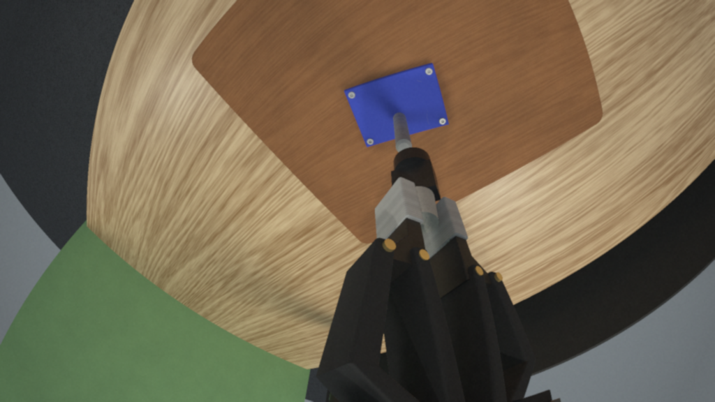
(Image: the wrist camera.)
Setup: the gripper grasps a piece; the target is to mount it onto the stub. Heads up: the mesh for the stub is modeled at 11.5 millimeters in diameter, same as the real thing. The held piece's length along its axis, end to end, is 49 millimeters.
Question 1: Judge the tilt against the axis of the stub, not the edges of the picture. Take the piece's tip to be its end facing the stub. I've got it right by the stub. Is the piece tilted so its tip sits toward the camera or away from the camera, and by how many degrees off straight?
Tip toward the camera, 11°
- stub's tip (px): (404, 147)
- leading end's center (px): (411, 161)
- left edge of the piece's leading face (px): (393, 164)
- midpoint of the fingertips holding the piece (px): (415, 205)
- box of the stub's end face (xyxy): [398, 142, 409, 152]
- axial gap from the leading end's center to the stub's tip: 22.5 mm
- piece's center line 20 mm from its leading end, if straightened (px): (414, 178)
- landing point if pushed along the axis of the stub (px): (409, 146)
